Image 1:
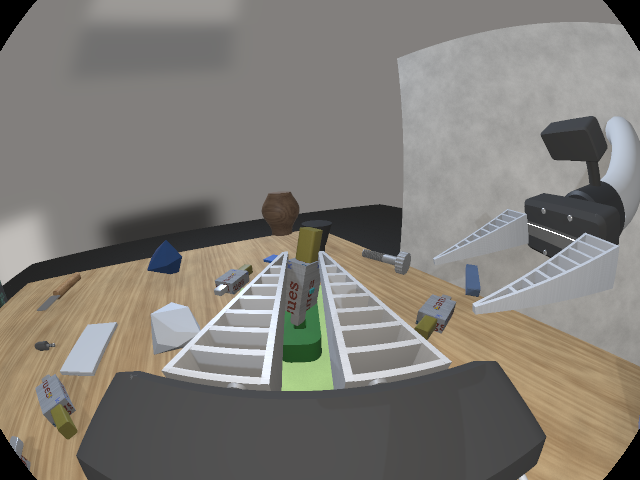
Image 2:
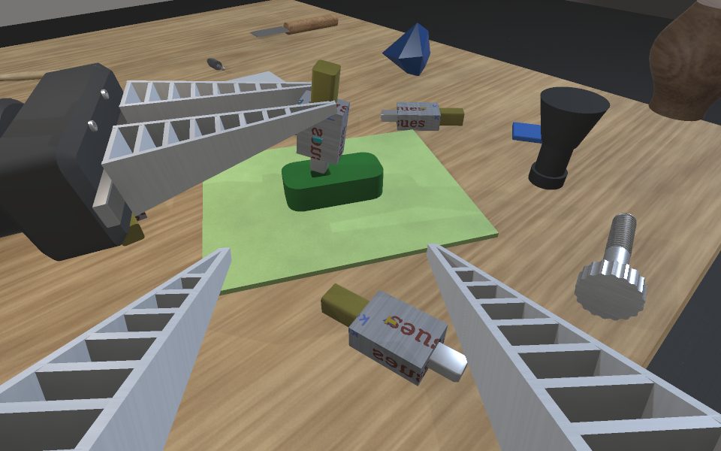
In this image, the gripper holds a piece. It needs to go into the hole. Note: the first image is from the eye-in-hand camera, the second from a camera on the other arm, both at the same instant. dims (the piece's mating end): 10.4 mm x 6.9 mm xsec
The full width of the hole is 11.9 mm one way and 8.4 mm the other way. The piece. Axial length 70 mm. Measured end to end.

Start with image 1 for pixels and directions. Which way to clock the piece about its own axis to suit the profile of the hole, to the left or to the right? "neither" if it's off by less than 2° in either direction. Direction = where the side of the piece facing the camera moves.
right

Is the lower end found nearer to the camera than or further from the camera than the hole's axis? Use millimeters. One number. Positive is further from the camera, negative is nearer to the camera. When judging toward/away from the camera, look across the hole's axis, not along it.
0.0

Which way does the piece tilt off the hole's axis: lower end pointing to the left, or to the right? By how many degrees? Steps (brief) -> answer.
Lower end at x=297, y=322
50 mm back along its center line: x=306, y=258
If it were straight, that would be at x=291, y=260
The difference has a component of 15.1 px to the right
At about 1.52 px/mm, that's 15.1 / 1.52 = 9.9 mm
Its top leans asin(9.9 / 50) = 11° that way, so its lower end points to the left
So: 11° left

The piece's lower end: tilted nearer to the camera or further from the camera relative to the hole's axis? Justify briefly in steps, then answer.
Lower end at x=297, y=322
50 mm back along its center line: x=306, y=258
If it were straight, that would be at x=291, y=260
The difference has a component of 1.9 px further from the camera
At about 0.55 px/mm, that's 1.9 / 0.55 = 3.5 mm
Its top leans asin(3.5 / 50) = 4° that way, so its lower end points nearer to the camera
So: nearer

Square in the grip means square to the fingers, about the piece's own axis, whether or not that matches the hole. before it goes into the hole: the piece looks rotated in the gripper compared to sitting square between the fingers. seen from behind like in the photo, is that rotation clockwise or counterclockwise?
clockwise

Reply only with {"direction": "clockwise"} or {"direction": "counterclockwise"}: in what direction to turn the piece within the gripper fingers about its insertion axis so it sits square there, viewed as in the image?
{"direction": "counterclockwise"}

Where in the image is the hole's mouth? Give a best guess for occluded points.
x=300, y=323

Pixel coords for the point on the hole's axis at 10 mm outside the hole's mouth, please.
x=299, y=312

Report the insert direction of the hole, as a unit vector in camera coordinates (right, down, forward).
[0.03, 0.96, 0.29]

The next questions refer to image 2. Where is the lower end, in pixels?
x=319, y=169

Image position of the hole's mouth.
x=320, y=172

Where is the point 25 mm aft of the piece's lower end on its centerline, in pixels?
x=321, y=138

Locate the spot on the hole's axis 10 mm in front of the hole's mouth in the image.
x=319, y=159

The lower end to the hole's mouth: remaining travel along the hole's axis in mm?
1.4 mm

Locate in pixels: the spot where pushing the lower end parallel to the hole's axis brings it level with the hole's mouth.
x=319, y=171

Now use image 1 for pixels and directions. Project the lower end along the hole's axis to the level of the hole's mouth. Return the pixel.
x=297, y=323

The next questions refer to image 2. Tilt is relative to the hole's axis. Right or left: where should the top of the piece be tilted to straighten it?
left

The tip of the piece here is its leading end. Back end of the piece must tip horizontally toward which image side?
Left
